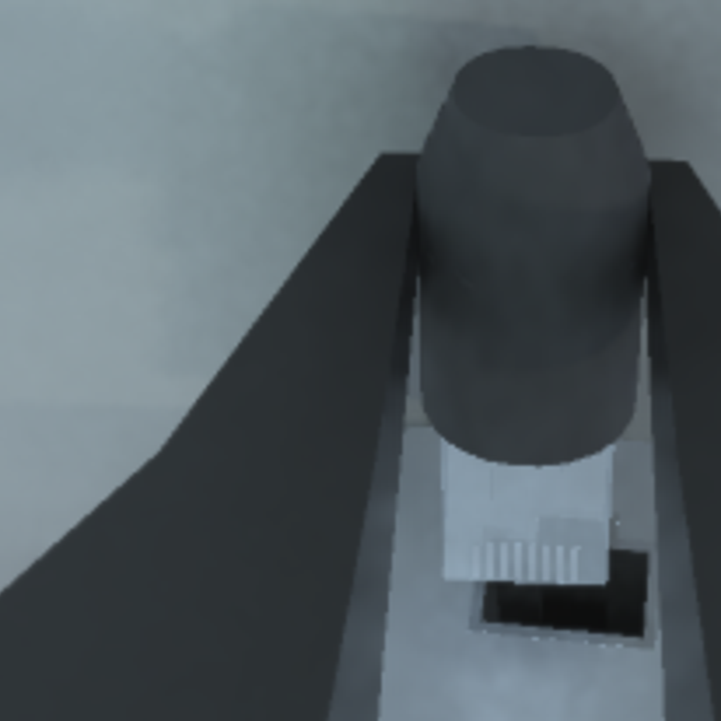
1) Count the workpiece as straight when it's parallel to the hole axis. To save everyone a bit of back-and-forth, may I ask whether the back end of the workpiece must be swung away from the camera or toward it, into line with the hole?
Toward

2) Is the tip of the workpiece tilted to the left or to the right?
The tip is tilted to the left.

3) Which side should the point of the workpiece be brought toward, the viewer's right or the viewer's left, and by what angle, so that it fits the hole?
The viewer's right, 3°

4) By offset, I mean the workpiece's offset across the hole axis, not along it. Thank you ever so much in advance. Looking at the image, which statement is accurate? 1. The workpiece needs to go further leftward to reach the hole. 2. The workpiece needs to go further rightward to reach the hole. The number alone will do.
2

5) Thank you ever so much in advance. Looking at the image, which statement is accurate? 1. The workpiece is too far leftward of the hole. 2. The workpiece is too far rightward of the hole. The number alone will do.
1

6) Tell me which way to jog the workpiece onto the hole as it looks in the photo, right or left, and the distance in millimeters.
Right, 2.9 millimeters

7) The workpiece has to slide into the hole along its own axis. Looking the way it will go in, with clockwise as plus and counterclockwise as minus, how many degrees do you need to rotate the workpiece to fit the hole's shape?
+6°
